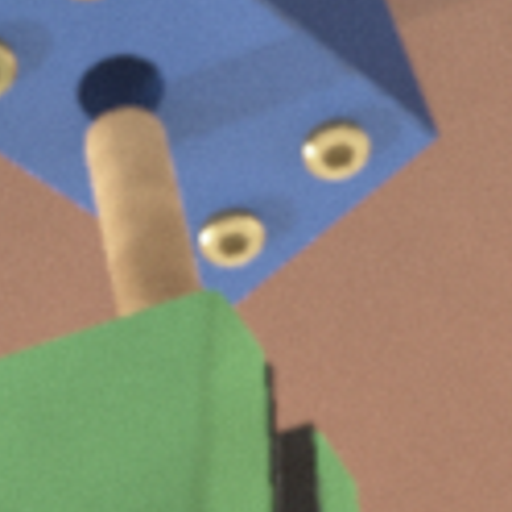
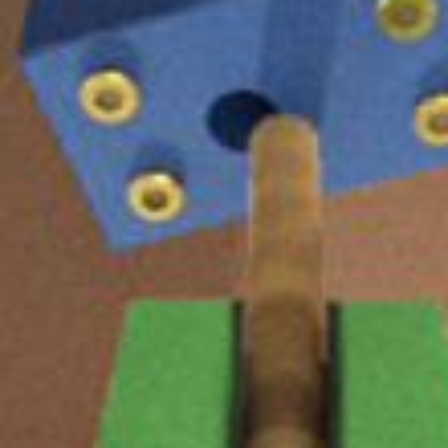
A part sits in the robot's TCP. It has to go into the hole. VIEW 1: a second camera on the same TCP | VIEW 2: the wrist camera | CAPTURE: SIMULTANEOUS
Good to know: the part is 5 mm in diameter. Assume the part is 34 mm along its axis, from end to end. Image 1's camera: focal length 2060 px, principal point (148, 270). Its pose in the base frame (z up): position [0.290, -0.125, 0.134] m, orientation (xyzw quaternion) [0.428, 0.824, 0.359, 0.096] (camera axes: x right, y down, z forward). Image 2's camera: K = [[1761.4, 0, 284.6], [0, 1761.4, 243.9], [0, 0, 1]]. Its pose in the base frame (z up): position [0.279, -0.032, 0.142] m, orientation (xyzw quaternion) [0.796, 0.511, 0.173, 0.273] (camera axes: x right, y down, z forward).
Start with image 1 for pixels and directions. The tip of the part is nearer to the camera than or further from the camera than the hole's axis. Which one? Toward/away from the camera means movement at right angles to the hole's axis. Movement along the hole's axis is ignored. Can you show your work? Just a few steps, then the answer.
Image 1: tip at (124, 133), hole at (120, 90)
Image 2: tip at (284, 138), hole at (243, 121)
Let g be the gap along the axis, d the offset away from image 1's camera, and s the offset to the right in image 1
s ≈ -0.4 mm
In image 1 it looks 2.7 mm out along the axis: 0.62 g + 0.78 d = 2.7
In image 2 it looks 3.1 mm across the axis (right is positive): 0.97 d + 0.25 s = 3.1
Solving: g = 0.2 mm, d = 3.3 mm
Answer: Further
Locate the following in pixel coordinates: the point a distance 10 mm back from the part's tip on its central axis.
(147, 240)
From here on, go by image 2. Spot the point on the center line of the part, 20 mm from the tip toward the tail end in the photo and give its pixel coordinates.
(284, 312)
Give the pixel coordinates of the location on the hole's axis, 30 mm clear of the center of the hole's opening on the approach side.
(232, 398)
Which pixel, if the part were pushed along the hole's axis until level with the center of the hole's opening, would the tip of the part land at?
(284, 136)
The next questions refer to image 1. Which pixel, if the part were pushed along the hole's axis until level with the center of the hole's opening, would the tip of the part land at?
(123, 132)
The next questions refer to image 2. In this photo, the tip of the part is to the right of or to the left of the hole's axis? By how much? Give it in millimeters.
3.0 mm right
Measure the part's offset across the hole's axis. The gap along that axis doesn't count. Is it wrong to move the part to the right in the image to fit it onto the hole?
Yes
